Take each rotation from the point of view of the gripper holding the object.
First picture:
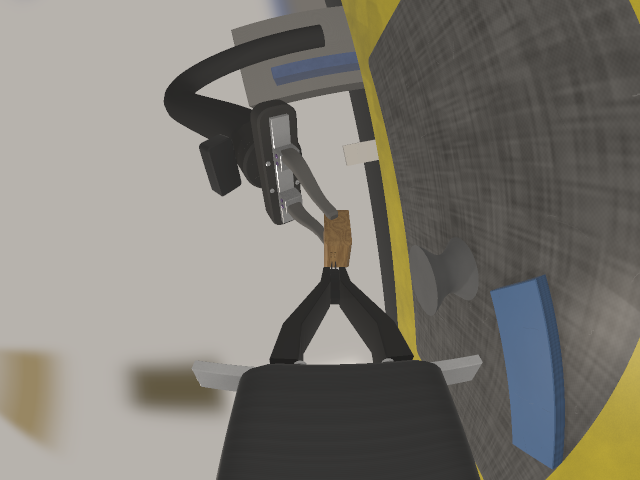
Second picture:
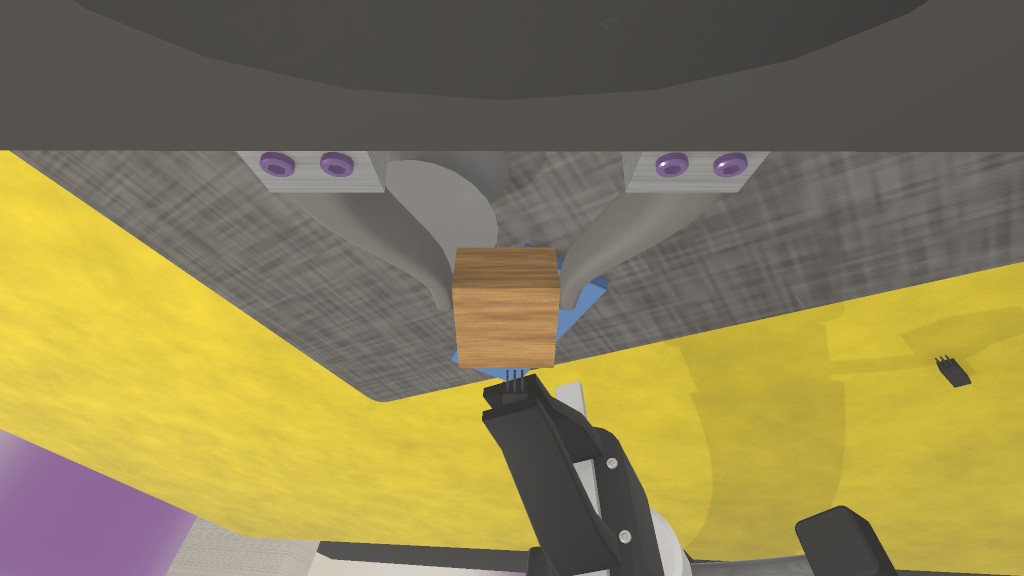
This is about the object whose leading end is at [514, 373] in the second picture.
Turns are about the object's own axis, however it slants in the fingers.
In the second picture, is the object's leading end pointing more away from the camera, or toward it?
Toward
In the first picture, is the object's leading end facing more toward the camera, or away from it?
Away
